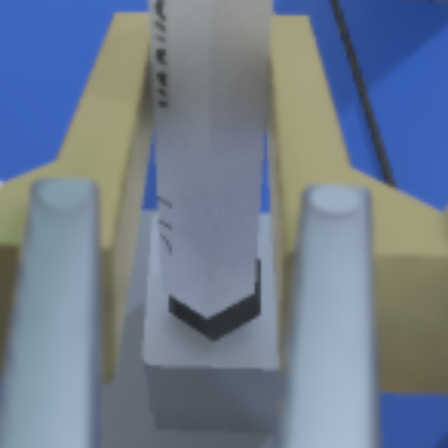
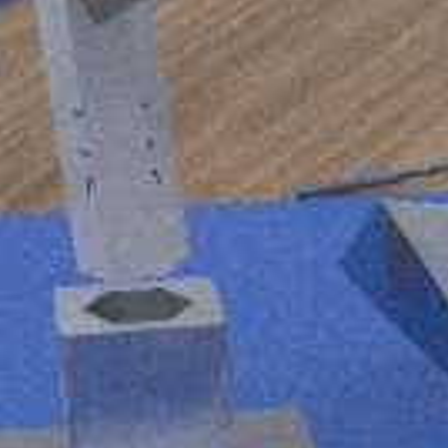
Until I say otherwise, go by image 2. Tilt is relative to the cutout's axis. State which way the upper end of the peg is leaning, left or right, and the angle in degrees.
Left, 4.0 degrees
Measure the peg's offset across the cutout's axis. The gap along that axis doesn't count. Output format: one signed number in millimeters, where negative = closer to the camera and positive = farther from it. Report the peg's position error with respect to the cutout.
-1.1
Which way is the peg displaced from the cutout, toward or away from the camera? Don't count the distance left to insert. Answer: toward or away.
toward
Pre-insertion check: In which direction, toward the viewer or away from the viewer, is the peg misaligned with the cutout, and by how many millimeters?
Toward the viewer, 1.1 mm
